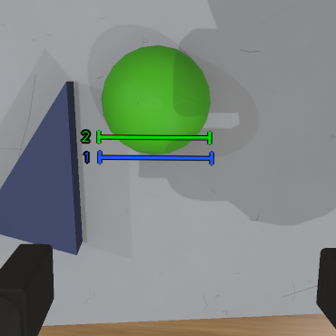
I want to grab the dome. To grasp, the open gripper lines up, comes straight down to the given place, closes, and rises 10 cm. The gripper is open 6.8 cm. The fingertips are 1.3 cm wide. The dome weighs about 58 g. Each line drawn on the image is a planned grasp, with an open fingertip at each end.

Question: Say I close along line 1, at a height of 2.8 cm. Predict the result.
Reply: The fingers miss it, and close on air.
